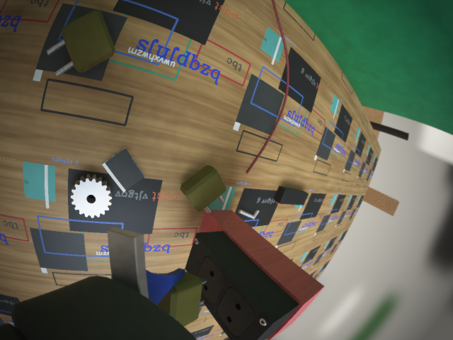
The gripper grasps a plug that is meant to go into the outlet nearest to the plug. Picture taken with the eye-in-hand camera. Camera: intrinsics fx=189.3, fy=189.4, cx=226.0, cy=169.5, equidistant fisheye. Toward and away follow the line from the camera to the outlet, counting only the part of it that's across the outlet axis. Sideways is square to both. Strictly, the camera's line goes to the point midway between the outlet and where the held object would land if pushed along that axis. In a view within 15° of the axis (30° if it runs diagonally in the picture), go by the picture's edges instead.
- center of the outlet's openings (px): [208, 281]
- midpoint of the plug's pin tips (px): [203, 290]
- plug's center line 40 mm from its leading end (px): [167, 305]
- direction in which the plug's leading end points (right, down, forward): [0.49, 0.22, 0.85]
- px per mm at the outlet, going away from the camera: 0.6
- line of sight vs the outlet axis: 59°
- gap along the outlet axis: 8 mm
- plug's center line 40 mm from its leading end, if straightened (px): [156, 299]
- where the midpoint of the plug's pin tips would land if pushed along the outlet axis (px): [212, 287]
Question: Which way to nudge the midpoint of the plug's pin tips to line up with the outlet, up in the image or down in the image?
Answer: up
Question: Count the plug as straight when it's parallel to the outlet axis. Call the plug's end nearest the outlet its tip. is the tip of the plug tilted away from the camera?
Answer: yes
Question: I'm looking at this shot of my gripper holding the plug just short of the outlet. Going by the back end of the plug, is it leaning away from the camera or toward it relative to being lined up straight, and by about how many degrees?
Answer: Toward the camera, 20°
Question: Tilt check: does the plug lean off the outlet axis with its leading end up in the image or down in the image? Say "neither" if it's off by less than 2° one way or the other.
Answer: up
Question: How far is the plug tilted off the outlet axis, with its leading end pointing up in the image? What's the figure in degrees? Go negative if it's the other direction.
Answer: 8
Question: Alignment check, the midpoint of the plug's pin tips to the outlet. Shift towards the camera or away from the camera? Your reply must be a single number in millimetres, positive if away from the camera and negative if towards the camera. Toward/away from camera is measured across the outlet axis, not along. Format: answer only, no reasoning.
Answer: 2
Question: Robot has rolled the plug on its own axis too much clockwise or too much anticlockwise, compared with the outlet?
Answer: anticlockwise
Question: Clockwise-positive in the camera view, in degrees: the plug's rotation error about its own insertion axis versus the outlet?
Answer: -23°
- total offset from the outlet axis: 7 mm
